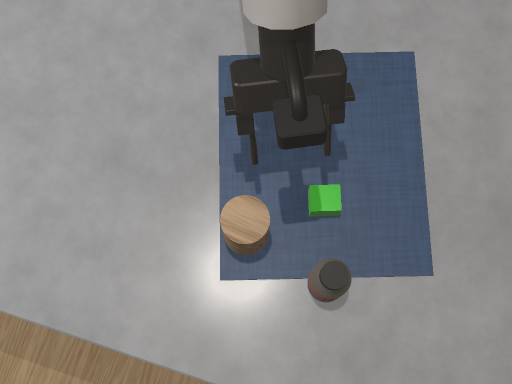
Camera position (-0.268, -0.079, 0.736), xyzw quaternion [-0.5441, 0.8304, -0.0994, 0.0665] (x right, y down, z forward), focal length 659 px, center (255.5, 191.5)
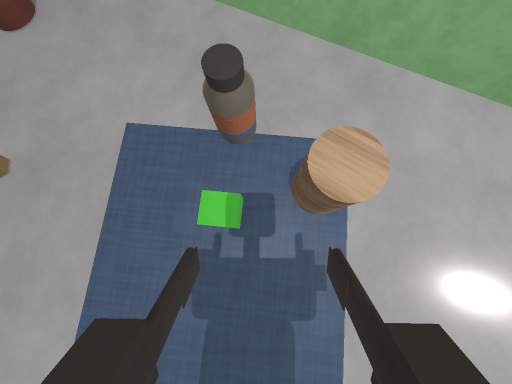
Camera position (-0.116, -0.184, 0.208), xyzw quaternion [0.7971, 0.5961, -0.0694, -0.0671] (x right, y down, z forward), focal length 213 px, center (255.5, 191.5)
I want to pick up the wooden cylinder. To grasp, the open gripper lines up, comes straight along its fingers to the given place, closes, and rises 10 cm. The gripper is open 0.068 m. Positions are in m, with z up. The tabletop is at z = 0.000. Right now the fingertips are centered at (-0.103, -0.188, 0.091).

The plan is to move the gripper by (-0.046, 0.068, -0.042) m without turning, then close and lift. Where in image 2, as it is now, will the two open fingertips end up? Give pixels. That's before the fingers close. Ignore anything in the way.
(285, 167) and (374, 166)

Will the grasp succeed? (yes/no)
yes

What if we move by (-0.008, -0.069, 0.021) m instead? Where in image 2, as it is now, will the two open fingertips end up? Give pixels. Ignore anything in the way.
(29, 290) and (182, 292)

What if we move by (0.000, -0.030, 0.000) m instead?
(143, 274) and (272, 276)

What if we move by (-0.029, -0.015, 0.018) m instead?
(143, 209) and (286, 209)

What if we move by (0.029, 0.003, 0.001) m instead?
(216, 315) and (353, 317)

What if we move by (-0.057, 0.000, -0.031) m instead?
(193, 175) and (287, 174)

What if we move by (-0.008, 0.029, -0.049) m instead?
(251, 229) and (340, 229)

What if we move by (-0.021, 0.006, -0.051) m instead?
(219, 222) and (306, 222)
